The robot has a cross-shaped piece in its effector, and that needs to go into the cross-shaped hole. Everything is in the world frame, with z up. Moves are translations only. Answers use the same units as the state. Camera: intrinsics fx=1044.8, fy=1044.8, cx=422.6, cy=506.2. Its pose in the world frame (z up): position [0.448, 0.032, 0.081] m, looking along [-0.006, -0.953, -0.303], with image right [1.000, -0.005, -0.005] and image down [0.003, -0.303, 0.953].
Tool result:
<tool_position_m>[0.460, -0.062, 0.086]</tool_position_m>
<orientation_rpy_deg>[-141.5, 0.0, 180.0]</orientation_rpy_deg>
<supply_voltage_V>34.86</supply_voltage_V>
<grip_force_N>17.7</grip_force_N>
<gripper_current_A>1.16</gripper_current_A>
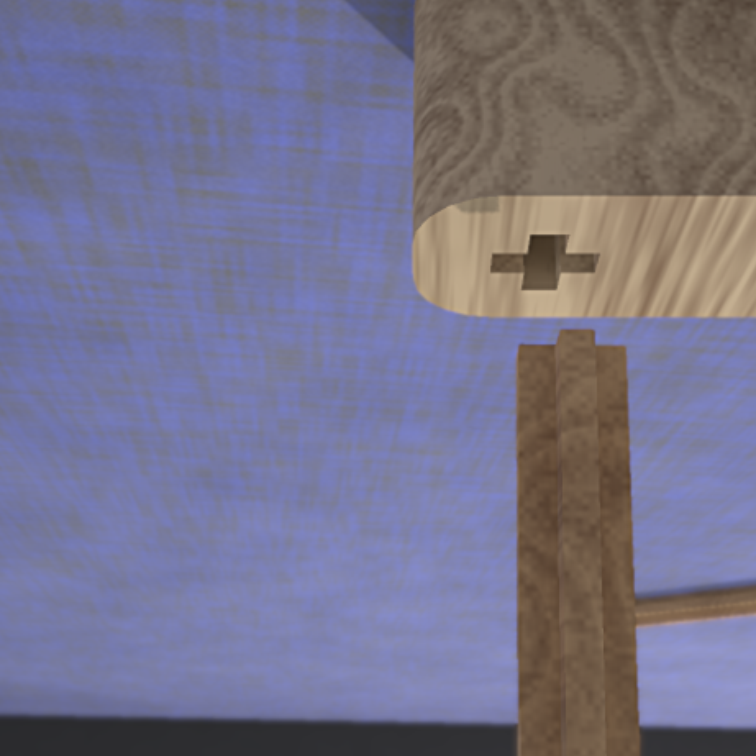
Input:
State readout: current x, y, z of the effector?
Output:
[0.460, -0.062, 0.086]
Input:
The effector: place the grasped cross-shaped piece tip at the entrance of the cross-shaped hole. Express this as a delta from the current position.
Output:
[-0.002, -0.002, -0.010]
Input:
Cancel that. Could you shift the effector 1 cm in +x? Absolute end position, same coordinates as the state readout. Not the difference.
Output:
[0.470, -0.062, 0.086]
